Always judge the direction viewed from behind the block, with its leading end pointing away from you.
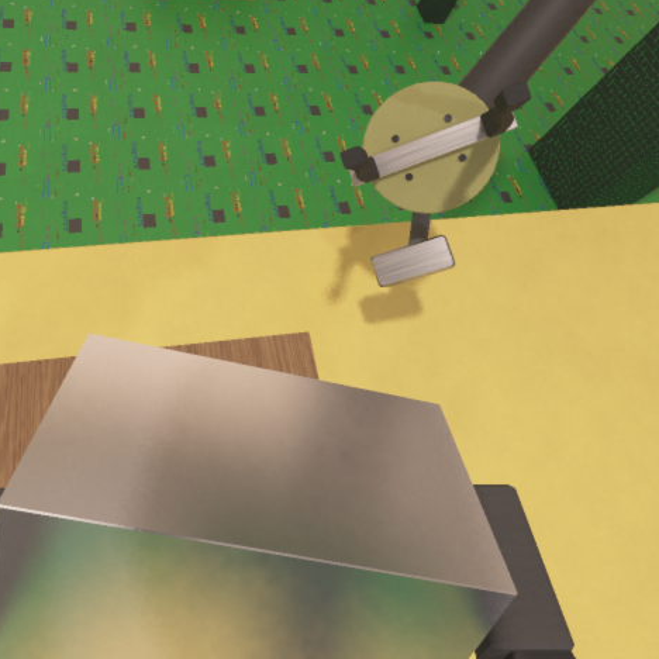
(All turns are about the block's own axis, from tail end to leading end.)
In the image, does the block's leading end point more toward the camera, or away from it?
away
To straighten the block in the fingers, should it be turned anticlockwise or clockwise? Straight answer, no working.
anticlockwise
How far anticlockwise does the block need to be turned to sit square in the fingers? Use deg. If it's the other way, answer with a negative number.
15.0
